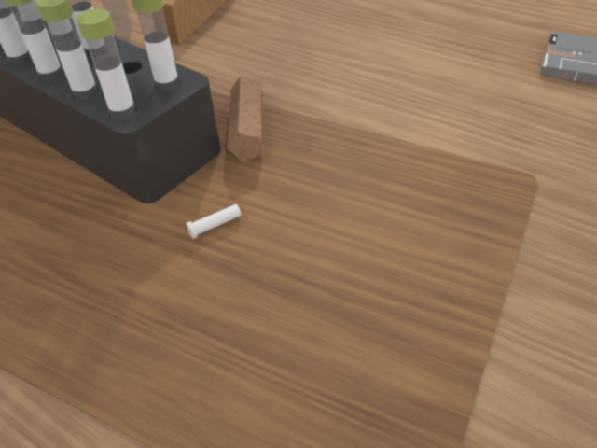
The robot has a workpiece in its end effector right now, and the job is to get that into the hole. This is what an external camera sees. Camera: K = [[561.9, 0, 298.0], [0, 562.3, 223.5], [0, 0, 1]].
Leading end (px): [126, 46]
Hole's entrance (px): [129, 66]
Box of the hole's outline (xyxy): [118, 60, 141, 73]
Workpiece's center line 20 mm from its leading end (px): [116, 10]
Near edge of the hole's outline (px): [131, 72]
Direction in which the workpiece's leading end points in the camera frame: [0.04, 0.72, 0.69]
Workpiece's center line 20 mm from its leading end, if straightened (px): [116, 11]
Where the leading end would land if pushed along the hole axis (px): [130, 62]
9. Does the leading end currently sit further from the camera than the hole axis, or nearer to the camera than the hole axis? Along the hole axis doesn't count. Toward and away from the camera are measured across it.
Further
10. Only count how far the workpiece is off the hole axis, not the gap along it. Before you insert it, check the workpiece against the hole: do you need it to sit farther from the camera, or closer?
Closer
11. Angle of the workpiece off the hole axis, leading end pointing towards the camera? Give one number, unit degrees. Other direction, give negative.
2.5
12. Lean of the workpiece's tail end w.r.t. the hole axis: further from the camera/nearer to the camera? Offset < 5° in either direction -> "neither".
neither
